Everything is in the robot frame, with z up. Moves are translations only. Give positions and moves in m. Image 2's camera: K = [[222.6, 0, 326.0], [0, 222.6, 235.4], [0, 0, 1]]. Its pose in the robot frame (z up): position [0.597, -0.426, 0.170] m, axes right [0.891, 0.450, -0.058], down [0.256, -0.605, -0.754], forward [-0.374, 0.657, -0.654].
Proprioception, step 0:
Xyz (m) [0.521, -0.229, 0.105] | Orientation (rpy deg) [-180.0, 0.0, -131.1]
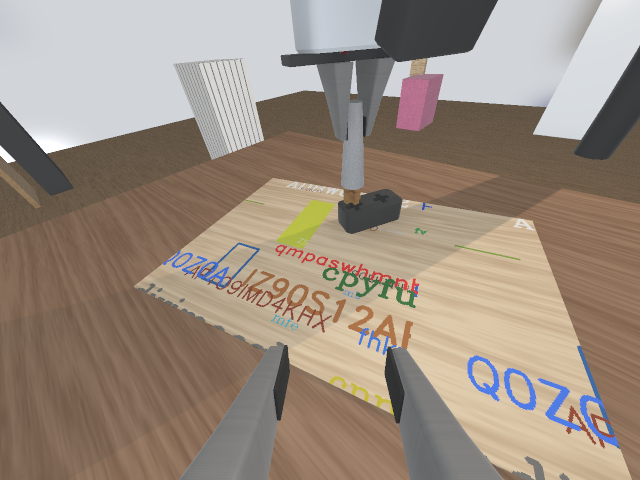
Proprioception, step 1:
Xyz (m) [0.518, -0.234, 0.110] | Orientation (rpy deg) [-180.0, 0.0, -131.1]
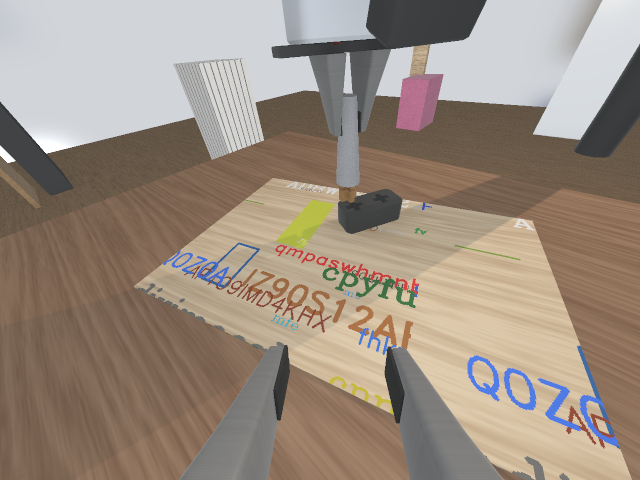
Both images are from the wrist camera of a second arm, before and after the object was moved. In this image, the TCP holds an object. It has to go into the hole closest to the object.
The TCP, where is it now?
[0.518, -0.234, 0.110]
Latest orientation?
[-180.0, 0.0, -131.1]
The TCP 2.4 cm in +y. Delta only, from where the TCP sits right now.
[0.000, 0.024, 0.000]
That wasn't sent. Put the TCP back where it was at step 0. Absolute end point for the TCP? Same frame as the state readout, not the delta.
[0.521, -0.229, 0.105]
